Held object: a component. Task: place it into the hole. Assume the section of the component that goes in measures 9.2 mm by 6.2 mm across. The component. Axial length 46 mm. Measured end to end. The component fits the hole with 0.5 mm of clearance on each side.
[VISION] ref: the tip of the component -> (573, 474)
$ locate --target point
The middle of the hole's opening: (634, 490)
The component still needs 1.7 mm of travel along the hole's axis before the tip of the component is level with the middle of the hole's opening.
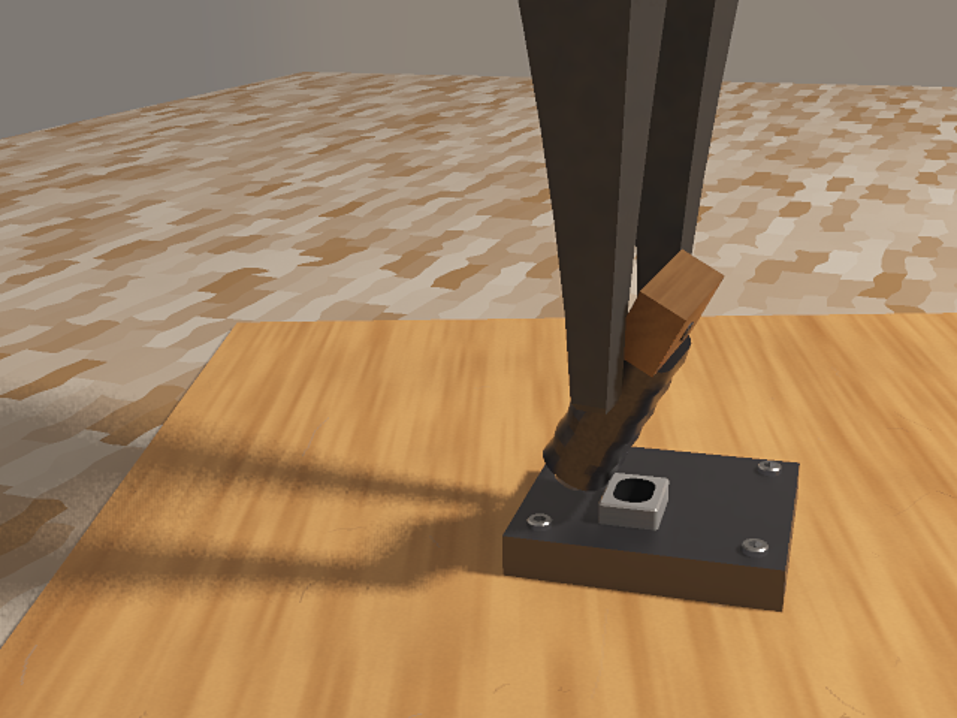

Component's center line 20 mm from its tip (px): (617, 397)
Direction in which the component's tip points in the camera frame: [-0.34, 0.74, 0.58]
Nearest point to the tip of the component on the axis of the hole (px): (634, 481)
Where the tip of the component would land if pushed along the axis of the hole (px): (573, 482)
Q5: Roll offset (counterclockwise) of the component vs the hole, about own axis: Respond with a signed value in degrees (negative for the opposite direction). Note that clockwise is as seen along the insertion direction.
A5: -10
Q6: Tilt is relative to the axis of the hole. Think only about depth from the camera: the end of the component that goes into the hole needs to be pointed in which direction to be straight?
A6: Toward the camera
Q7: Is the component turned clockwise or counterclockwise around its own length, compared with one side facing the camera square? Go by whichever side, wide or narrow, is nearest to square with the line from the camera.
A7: Clockwise
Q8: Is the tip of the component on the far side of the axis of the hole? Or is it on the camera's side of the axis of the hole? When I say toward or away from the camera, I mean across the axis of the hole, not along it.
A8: Far side
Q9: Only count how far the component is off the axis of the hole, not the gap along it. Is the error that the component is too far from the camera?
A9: Yes
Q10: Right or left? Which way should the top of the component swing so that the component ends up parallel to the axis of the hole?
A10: Left
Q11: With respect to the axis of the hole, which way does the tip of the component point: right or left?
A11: Left
